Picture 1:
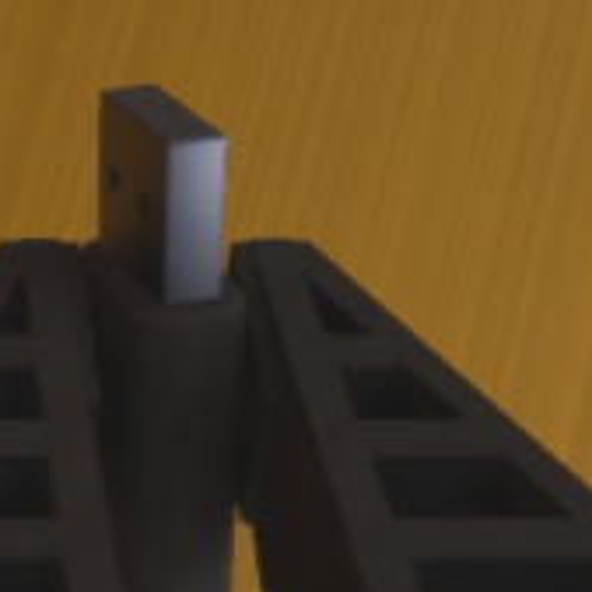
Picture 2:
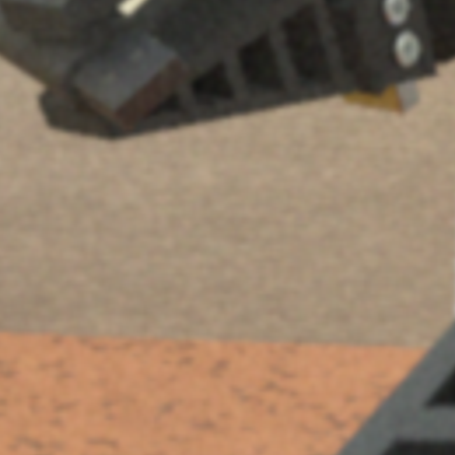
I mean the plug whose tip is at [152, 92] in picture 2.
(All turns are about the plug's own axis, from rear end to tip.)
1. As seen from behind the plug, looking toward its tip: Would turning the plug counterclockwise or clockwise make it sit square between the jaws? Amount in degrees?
15.2° counterclockwise
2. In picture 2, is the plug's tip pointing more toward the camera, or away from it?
toward
